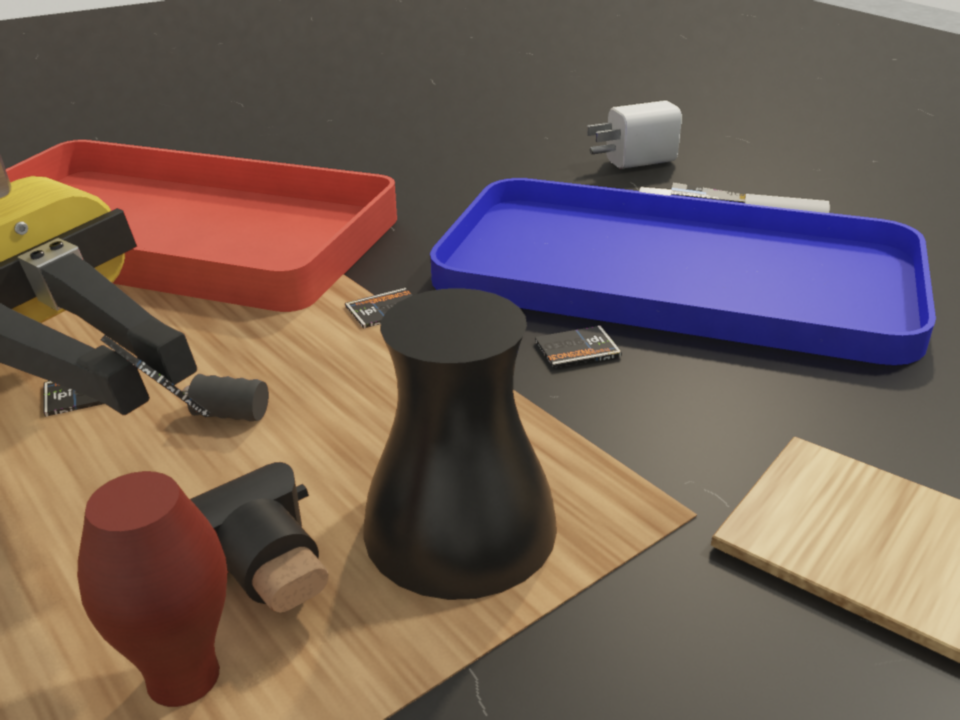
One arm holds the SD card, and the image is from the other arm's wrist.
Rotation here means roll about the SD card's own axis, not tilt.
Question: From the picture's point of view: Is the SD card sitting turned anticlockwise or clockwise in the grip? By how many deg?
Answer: 26° anticlockwise
